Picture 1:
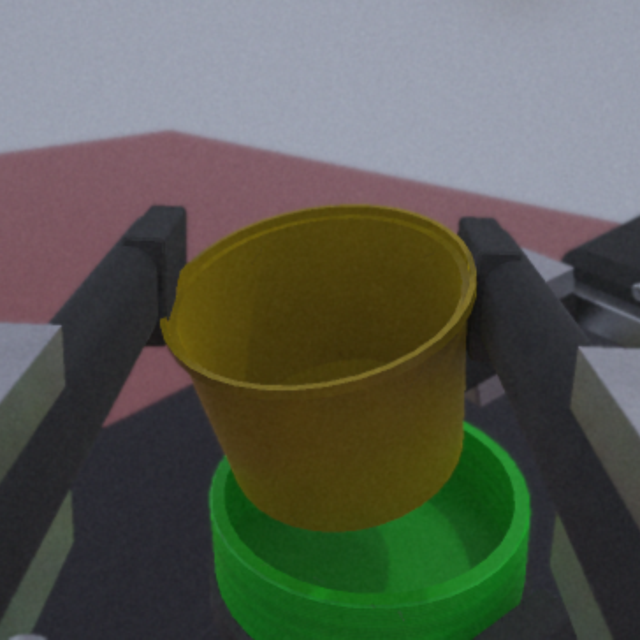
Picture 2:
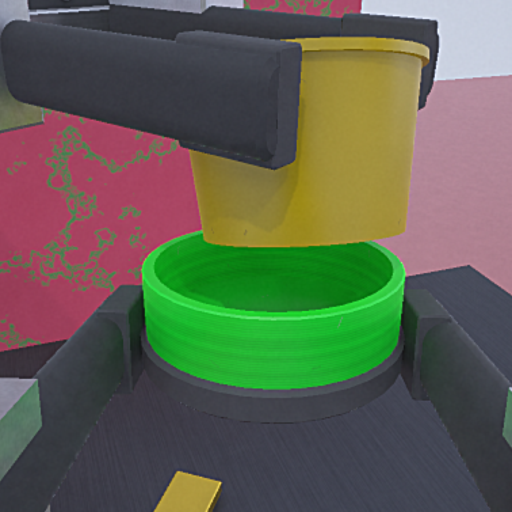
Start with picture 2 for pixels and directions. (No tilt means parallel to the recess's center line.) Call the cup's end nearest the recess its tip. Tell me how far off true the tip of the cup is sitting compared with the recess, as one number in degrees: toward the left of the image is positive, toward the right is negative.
-4°

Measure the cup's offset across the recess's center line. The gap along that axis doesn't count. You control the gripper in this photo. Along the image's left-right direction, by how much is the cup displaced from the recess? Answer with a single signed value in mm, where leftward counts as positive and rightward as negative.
-6.9 mm

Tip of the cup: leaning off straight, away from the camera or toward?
Toward

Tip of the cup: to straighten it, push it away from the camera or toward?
Away
